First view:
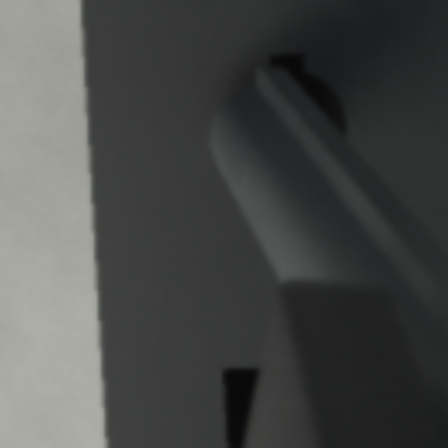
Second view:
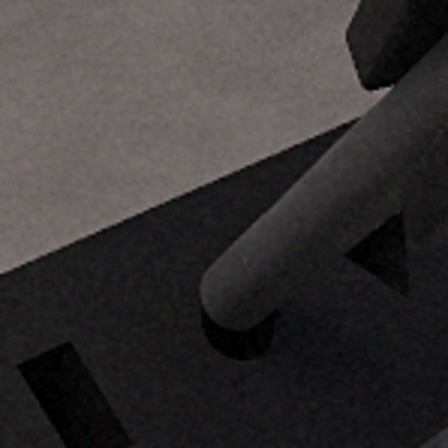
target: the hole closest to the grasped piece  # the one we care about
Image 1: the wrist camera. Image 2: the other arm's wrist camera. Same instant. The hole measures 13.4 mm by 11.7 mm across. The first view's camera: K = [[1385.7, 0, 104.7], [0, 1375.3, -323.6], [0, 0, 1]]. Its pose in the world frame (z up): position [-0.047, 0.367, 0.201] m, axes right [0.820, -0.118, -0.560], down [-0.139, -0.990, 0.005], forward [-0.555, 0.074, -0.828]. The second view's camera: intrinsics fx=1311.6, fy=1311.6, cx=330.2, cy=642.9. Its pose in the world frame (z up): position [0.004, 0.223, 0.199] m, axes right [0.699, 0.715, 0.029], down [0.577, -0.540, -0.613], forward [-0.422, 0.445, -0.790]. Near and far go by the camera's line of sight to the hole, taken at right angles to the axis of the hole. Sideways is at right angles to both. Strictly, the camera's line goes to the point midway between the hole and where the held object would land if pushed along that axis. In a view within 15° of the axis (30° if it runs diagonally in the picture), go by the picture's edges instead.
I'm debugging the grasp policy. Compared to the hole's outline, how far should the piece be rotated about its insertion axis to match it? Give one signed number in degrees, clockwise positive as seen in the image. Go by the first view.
-11.7°
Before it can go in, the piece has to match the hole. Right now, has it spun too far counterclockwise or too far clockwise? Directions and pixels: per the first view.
clockwise
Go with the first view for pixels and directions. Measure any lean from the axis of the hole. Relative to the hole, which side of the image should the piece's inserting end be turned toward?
Right
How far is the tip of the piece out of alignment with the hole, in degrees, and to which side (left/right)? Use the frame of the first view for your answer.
5.3 degrees, left
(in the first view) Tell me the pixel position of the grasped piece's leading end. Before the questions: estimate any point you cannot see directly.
(261, 135)
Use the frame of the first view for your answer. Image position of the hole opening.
(290, 126)
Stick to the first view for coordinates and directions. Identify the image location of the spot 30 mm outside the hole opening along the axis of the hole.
(336, 231)
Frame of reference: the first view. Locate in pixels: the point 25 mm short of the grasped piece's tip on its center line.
(321, 223)
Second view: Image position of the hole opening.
(238, 324)
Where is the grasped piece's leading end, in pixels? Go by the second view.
(233, 295)
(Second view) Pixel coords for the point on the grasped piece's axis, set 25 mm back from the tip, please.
(301, 235)
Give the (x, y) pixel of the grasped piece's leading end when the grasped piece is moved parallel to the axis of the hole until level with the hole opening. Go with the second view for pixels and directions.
(226, 304)
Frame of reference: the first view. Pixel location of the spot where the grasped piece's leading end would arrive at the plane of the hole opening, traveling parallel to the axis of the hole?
(258, 126)
